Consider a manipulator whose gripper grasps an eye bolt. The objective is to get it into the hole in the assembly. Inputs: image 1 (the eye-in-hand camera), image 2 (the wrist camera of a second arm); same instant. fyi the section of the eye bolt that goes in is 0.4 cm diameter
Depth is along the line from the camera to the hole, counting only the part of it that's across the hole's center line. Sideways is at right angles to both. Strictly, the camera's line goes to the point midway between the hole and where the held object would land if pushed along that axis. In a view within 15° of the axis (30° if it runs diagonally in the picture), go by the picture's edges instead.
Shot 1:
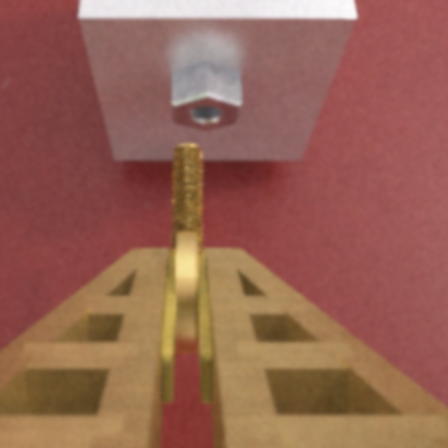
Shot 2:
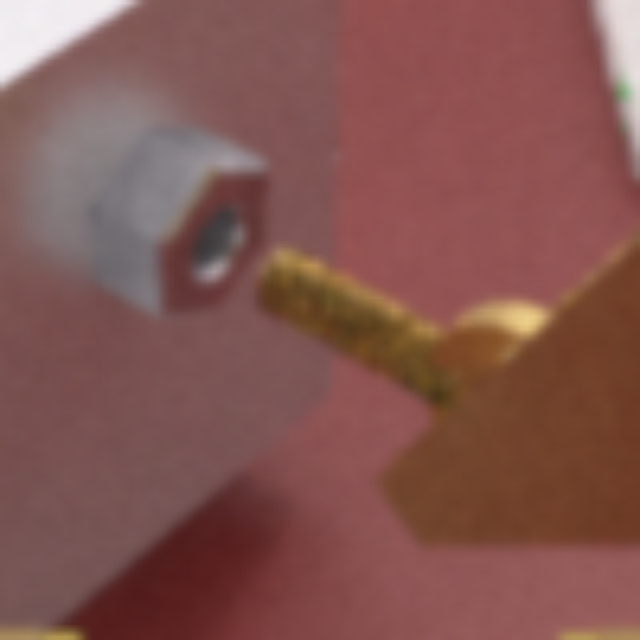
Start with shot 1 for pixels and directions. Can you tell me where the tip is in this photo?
(187, 149)
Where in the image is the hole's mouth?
(206, 114)
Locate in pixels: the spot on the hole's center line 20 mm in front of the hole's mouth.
(208, 255)
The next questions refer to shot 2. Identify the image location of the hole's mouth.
(218, 241)
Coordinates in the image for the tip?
(275, 278)
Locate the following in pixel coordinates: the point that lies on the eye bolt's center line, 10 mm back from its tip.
(414, 354)
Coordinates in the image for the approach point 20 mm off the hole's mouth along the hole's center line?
(491, 386)
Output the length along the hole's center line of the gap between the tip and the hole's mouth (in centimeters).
0.66
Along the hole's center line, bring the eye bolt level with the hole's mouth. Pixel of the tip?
(188, 232)
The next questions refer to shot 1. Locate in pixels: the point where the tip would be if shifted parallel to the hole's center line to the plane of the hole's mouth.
(187, 106)
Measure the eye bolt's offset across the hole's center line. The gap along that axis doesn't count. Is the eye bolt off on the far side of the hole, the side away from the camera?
No
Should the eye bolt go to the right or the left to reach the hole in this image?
The right
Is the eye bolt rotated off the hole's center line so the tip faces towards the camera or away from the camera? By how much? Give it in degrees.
0°
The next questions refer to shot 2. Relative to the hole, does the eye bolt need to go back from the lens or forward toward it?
Back from the lens, 3.5 mm.
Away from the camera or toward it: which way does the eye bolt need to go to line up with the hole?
away
